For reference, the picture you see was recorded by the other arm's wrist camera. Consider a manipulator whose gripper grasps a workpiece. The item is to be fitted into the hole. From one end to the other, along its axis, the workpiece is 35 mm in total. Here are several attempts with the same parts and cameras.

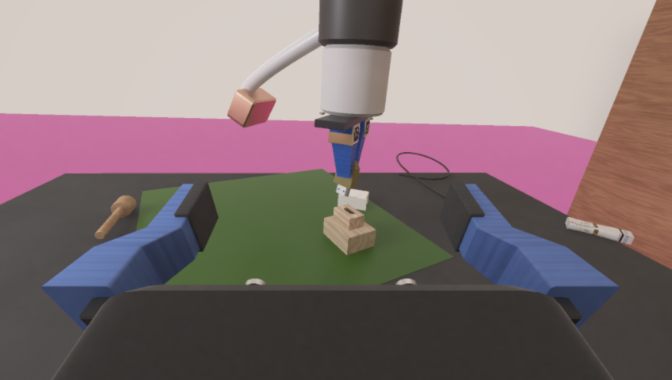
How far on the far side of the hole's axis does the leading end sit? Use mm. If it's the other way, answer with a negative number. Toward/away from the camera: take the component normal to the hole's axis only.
11.7

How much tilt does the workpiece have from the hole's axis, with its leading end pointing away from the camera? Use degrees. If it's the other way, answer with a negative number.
-9

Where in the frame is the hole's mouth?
(348,210)

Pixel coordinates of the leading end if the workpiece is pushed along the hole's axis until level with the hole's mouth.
(340,204)

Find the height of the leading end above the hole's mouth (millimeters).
11.6

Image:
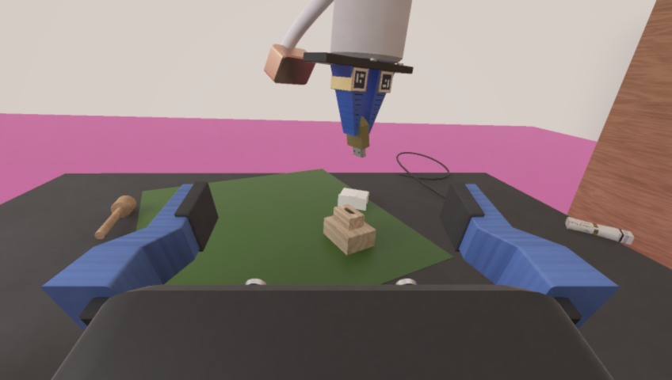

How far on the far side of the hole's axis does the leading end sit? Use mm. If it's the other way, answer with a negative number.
4.6

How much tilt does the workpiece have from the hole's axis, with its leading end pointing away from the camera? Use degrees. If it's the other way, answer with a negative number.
6

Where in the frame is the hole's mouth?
(348,210)

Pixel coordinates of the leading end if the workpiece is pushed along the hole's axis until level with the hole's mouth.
(353,209)

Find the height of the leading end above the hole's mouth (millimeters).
53.6

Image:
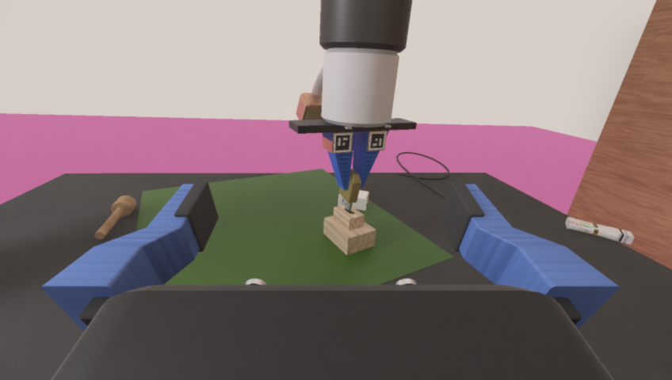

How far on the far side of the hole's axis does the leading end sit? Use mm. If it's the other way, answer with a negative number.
-5.3

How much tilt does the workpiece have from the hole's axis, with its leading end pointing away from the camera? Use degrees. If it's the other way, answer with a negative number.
2

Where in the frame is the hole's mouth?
(348,210)

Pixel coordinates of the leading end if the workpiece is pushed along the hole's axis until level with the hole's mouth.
(345,213)

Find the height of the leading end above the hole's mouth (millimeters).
7.4

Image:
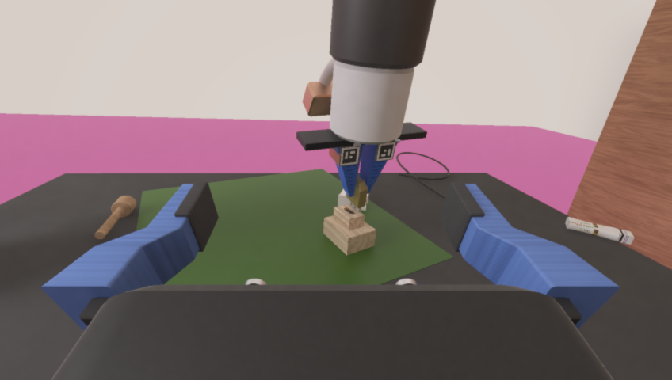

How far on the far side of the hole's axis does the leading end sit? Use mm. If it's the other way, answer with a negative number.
1.6

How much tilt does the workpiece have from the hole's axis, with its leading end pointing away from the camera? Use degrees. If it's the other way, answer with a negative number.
15

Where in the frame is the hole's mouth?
(348,210)

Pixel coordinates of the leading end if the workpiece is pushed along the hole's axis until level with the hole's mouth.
(354,210)

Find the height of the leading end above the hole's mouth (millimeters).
2.5

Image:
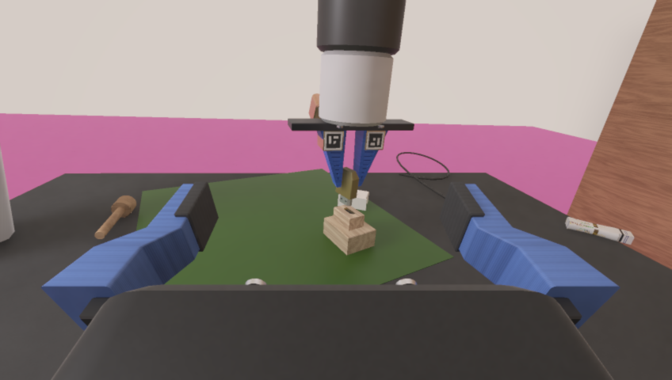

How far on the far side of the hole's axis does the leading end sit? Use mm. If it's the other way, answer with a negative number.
3.5

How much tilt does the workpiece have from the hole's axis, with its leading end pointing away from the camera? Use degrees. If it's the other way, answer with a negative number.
3

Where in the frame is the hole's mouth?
(348,210)

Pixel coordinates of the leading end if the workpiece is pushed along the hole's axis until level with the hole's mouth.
(344,208)

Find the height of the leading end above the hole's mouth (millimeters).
6.1

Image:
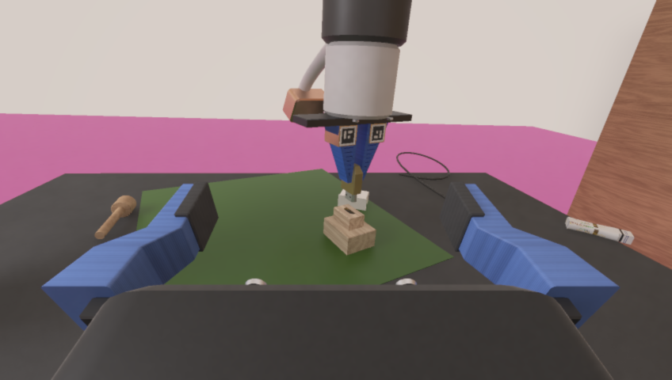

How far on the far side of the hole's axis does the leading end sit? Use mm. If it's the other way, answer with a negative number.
0.0

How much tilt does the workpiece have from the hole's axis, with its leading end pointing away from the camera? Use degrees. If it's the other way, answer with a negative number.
0

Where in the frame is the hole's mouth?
(348,210)

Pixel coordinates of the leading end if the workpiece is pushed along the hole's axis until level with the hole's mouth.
(348,210)

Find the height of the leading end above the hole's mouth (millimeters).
11.9
